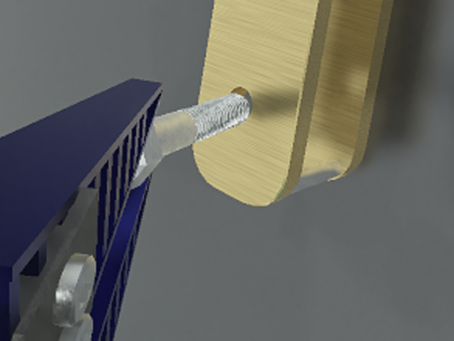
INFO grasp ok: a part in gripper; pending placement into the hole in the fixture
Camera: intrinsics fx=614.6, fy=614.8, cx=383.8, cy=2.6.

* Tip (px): [235, 108]
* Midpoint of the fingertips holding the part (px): [143, 122]
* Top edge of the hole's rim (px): [237, 87]
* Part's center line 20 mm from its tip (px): [193, 124]
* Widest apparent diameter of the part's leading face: 31 px
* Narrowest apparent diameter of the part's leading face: 28 px
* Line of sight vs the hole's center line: 45 degrees
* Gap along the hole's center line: 0.0037 m
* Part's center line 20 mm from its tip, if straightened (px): [171, 120]
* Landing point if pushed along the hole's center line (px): [246, 107]
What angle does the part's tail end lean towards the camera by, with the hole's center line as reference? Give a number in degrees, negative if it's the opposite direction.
17
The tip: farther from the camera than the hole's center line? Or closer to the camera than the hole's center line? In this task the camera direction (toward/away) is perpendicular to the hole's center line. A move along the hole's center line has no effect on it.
Closer
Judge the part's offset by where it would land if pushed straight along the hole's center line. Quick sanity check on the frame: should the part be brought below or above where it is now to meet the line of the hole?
Above
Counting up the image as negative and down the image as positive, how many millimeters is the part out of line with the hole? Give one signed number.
+1.1 mm
